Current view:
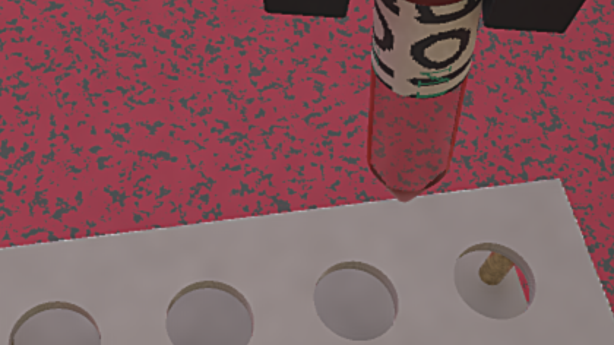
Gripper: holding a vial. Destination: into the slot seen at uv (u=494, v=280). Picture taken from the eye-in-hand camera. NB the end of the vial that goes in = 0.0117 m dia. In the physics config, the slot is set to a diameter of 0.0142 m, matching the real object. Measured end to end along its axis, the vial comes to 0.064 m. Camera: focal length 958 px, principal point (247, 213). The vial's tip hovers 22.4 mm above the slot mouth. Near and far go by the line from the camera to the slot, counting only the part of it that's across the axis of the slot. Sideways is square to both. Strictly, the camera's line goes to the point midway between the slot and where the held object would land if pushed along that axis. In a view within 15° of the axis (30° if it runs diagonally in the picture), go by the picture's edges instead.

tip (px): (404, 193)
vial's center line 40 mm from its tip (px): (426, 10)
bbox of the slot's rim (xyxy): [453, 242, 535, 319]
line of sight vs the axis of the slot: 32°
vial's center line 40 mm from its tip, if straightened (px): (492, 17)
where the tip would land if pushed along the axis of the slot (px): (371, 259)

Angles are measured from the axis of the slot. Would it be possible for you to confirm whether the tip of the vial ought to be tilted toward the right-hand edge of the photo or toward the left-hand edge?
It ought to be tilted toward the left-hand edge.

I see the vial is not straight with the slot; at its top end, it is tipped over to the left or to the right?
It is tipped to the left.
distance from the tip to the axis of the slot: 21.2 mm
